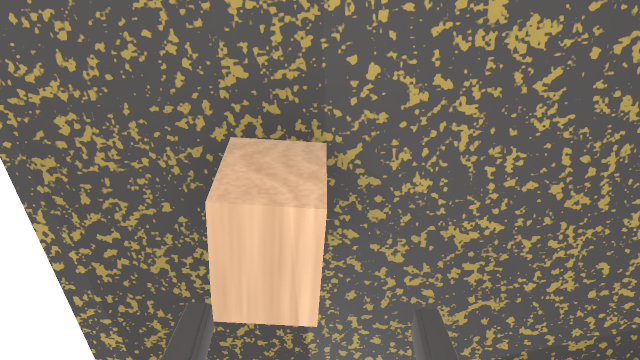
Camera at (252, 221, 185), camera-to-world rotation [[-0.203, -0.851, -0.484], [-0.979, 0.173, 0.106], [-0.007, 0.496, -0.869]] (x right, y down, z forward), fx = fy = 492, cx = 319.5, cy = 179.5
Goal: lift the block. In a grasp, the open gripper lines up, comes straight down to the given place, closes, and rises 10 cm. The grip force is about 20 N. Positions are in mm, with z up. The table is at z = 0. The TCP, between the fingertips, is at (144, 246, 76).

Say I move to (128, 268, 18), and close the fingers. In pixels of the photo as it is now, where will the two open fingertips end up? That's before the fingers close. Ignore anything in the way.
(203, 249) and (345, 252)

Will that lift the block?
Yes
